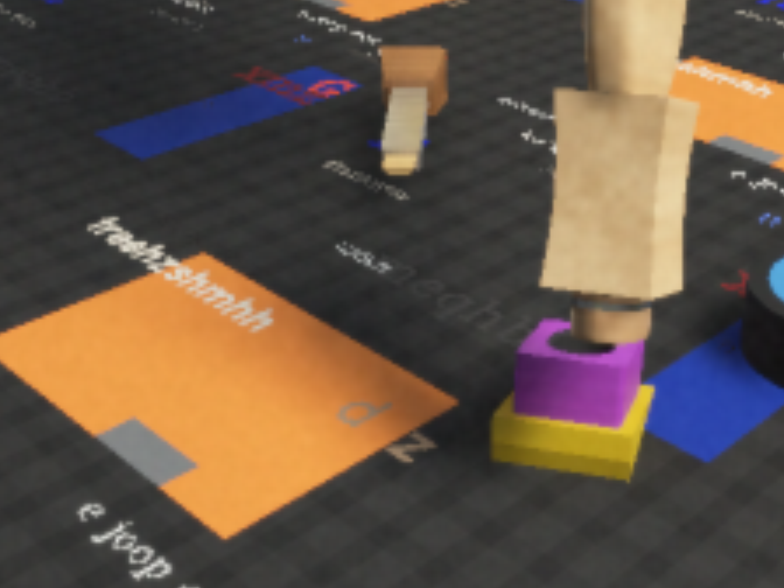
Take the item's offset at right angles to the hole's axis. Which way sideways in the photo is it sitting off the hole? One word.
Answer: right
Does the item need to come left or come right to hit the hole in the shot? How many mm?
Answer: Left, 4.1 mm
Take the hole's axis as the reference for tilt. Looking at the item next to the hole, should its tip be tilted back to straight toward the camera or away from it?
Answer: Its tip should be tilted back away from the camera.
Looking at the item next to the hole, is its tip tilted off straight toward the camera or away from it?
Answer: Its tip is tilted off toward the camera.
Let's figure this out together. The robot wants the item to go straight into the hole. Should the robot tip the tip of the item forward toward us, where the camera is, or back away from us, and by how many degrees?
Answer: Back away from us, 7 degrees.
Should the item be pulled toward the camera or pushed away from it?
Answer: pushed
